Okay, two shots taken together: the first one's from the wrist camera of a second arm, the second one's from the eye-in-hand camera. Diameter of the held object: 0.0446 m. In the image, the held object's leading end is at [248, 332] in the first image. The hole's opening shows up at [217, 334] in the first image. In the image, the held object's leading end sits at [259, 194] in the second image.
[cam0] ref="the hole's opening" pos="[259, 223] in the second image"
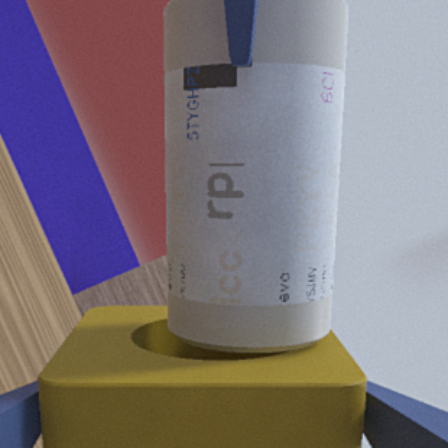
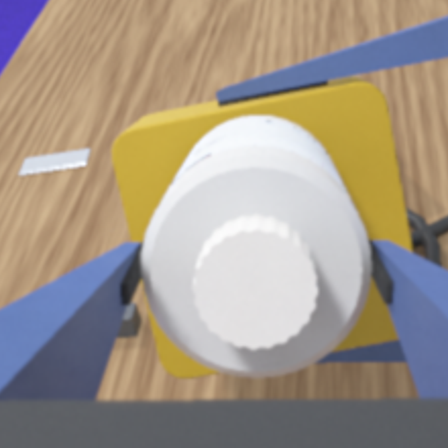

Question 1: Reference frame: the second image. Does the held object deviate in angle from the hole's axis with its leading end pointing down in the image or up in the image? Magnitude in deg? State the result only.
0°
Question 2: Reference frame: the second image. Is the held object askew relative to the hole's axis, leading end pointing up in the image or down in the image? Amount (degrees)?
0°
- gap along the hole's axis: 1 mm
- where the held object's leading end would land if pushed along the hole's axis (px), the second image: [259, 193]
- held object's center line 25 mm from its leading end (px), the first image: [250, 241]
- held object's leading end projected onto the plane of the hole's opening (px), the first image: [247, 335]
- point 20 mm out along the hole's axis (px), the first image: [218, 263]
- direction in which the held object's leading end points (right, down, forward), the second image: [0.02, -0.21, 0.98]
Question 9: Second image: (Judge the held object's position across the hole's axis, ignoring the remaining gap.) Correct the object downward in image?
Yes
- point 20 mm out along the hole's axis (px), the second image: [259, 239]
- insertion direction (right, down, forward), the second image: [0.02, -0.21, 0.98]
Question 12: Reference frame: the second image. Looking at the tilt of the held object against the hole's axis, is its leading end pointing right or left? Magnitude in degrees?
0°
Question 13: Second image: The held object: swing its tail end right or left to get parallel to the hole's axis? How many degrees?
0°
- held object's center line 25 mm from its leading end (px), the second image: [258, 212]
